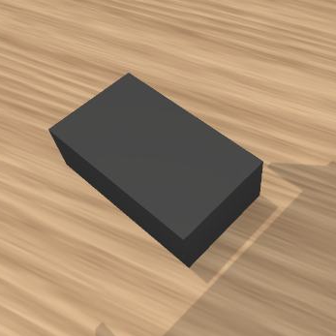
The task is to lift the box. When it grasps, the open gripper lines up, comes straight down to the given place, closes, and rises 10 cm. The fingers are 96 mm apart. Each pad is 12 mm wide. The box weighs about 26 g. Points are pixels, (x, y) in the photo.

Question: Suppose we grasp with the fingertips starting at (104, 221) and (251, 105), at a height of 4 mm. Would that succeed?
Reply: Yes
